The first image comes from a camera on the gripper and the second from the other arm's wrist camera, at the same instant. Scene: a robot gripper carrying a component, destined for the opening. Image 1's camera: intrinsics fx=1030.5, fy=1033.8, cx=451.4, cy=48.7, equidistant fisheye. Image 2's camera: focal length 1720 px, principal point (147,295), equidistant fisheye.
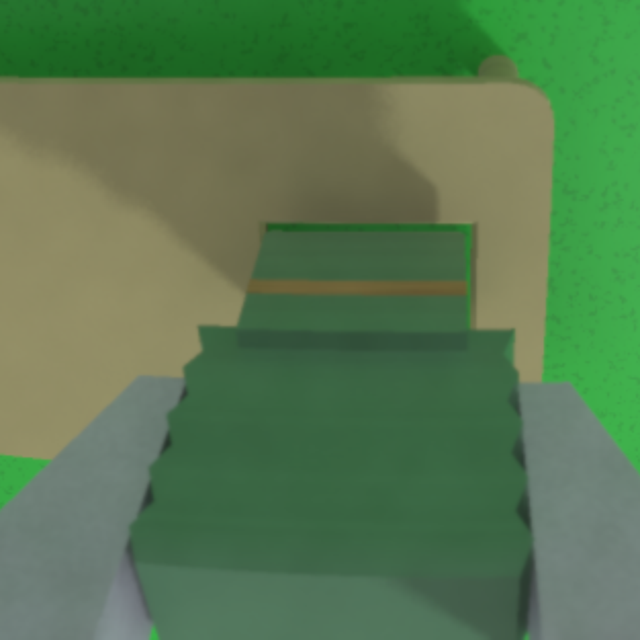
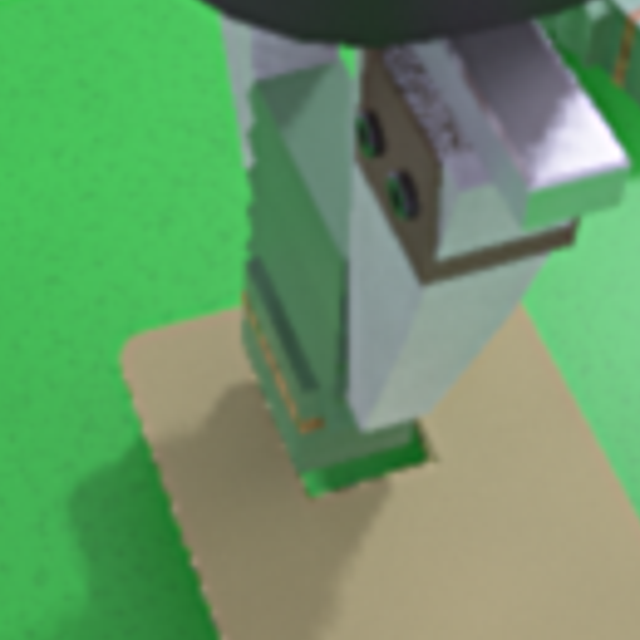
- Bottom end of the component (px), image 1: (367,288)
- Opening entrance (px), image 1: (370,290)
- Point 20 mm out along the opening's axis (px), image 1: (357,396)
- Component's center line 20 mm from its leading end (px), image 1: (354,399)
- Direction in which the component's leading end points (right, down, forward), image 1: [0.00, -0.35, 0.94]
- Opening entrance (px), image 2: (341,407)
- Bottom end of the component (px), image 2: (324,397)
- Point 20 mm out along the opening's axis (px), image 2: (349,318)
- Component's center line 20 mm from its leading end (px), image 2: (332,305)
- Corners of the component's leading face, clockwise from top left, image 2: (246,351), (348,324), (405,443), (298,474)
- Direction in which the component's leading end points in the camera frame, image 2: [0.03, 0.63, 0.78]
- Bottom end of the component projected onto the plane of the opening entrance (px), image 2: (323,411)
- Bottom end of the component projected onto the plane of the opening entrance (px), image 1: (369,272)
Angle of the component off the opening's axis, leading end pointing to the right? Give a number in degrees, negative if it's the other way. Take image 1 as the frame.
0
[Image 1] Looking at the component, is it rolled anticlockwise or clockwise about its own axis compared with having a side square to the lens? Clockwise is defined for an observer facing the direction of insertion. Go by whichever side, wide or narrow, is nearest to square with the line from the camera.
Anticlockwise
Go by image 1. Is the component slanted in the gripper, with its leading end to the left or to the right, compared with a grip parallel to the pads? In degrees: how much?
0°
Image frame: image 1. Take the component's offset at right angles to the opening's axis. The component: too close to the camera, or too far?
Too close
